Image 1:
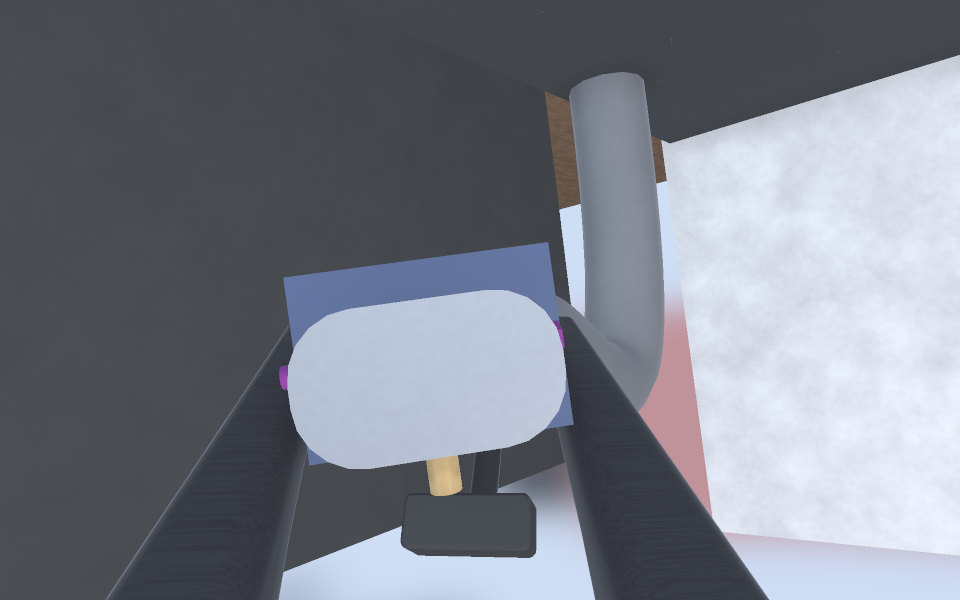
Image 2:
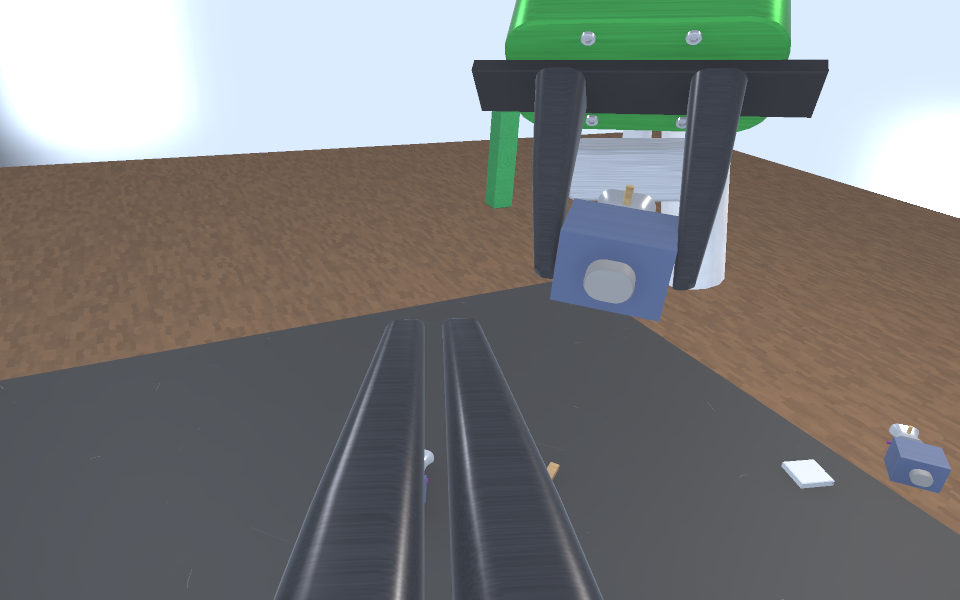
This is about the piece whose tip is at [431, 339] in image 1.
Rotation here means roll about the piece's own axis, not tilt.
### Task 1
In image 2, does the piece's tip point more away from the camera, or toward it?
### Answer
toward
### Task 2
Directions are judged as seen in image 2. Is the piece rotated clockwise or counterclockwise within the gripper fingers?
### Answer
clockwise
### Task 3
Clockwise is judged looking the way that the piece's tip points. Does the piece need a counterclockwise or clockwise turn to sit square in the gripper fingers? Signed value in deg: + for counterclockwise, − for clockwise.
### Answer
-7
